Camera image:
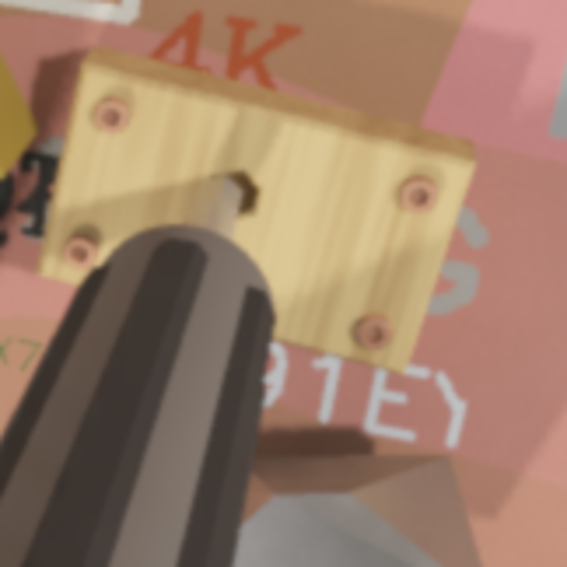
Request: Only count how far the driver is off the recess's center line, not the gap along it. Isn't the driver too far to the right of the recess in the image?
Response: No
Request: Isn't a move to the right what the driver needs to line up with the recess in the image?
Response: Yes
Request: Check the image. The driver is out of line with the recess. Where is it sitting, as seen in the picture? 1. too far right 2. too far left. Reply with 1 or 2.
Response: 2
